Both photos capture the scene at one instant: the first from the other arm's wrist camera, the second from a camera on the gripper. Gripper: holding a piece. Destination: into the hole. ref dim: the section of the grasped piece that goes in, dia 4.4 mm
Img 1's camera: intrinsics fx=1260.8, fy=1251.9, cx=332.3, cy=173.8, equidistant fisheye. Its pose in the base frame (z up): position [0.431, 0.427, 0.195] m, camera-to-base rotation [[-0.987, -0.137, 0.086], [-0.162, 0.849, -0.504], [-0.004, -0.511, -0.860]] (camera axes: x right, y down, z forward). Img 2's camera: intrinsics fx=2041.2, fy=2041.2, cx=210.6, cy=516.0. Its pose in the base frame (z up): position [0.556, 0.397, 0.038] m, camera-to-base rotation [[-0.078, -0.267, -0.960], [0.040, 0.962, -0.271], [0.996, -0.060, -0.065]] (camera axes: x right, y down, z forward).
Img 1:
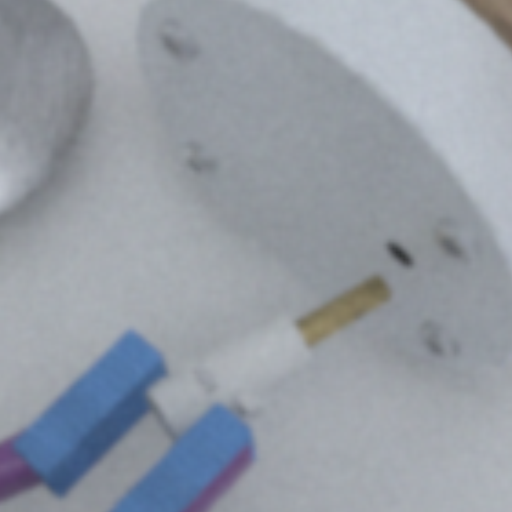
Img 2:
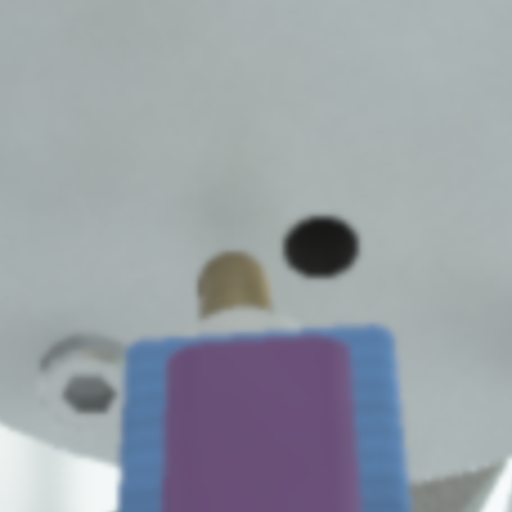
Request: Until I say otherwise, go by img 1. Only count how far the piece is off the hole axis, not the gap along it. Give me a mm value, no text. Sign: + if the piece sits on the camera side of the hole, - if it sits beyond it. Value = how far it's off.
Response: -5.5

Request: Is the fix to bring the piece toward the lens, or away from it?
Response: Toward the lens, 5.5 mm.

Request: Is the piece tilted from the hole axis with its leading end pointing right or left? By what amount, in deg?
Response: 15° right
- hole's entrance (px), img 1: (400, 254)
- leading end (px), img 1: (383, 286)
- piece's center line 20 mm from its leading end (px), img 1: (266, 355)
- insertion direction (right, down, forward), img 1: [0.65, -0.65, 0.39]
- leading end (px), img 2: (232, 282)
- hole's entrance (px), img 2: (321, 247)
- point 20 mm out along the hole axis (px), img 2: (332, 456)
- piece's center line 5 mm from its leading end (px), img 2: (236, 313)
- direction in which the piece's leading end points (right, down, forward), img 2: [-0.04, -0.47, 0.88]
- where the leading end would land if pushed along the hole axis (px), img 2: (232, 251)
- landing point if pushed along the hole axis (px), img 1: (397, 271)
